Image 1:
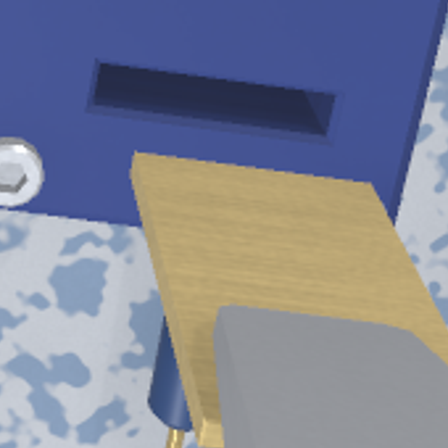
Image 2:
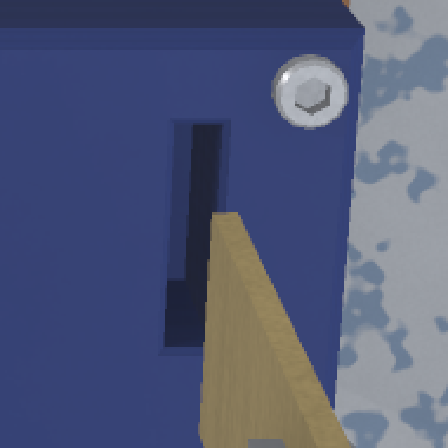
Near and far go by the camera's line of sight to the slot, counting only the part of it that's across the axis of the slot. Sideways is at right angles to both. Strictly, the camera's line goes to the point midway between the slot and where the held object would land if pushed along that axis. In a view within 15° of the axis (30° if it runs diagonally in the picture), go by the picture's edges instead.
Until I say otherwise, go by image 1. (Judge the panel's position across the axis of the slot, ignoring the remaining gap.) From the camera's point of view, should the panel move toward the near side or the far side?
Toward the far side.
